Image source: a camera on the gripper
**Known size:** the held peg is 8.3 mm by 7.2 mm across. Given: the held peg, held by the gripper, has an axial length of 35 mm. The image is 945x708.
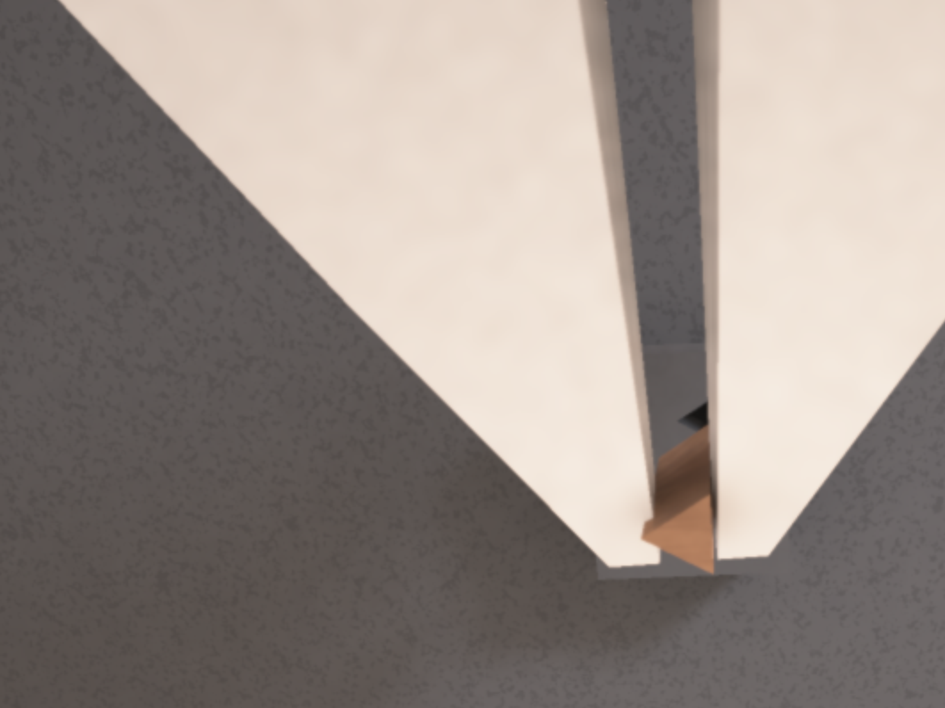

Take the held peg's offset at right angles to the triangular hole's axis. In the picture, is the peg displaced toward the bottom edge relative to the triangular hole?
Yes

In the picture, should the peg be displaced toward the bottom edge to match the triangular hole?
No

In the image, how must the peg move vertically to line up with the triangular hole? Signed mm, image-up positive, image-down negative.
+2 mm

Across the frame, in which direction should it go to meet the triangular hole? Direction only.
right

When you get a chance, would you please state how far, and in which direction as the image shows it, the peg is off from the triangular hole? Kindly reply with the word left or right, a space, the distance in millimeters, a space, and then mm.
left 2 mm

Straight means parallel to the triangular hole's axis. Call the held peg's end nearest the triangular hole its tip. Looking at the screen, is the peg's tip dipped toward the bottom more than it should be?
No

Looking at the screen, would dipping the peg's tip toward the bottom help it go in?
Yes

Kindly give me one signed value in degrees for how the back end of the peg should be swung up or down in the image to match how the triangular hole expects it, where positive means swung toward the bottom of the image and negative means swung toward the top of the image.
-2.2°
